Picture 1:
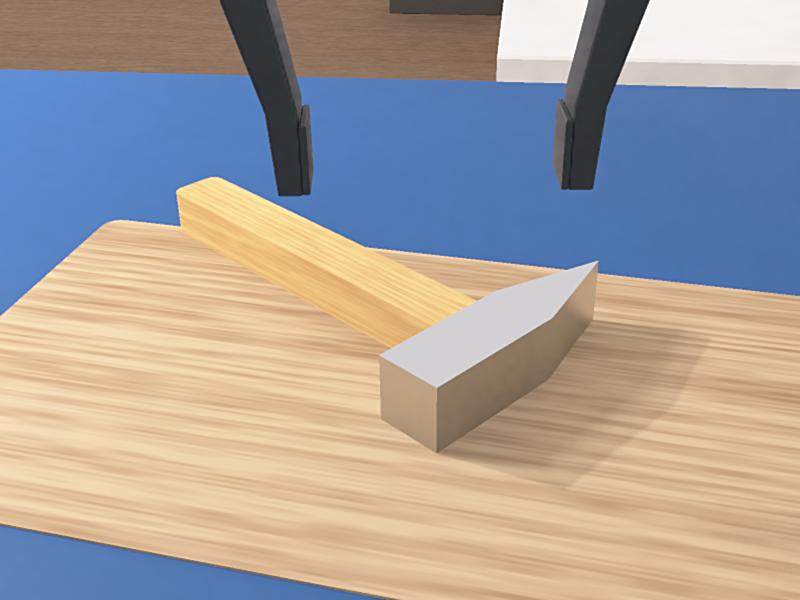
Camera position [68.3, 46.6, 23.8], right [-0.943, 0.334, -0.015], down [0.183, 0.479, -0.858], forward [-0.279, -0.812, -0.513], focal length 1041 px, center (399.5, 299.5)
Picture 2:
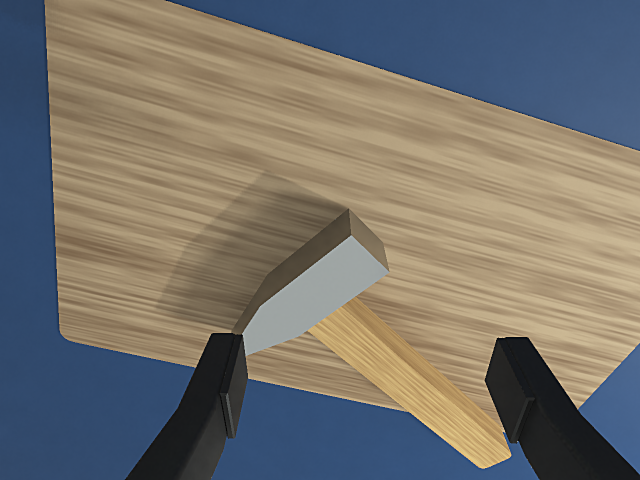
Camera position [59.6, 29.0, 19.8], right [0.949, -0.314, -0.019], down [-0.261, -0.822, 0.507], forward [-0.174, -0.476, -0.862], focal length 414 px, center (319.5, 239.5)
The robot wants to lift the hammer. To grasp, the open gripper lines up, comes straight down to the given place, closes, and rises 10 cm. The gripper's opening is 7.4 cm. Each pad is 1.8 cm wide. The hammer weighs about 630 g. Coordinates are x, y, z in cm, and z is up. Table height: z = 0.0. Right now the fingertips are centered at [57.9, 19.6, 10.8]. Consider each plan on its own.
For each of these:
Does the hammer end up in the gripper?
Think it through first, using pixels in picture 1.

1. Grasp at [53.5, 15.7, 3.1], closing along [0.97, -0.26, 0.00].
Open fingertips: [406, 311] and [598, 301]
Their height above the table: 3.1 cm
Way in: clear.
Between the pads: nothing. They close 0.2 cm short of it.
Answer: No

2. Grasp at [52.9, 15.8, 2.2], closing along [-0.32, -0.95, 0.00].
Open fingertips: [507, 278] and [529, 381]
Their height above the table: 2.2 cm
Way in: clear.
The fingers overlap it by 0.7 cm from their tips.
Width at the pads: 4.8 cm
Once gripped, the pads press on it about 5° from head-on.
Weight: about 630 g
Center of mass: [470, 343], 1.8 cm horizontally from the middle of where it's gripped
The pads can hold that.
Answer: Yes

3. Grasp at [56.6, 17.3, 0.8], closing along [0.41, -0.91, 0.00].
Open fingertips: [376, 355] and [519, 438]
Their height above the table: 0.8 cm
Way in: clear.
The fingers overlap it by 2.0 cm from their tips.
Width at the pads: 2.8 cm
Once gripped, the pads press on it head-on.
Weight: about 630 g
Center of mass: [470, 343], 2.8 cm horizontally from the middle of where it's gripped
The pads can hold that.
Answer: Yes
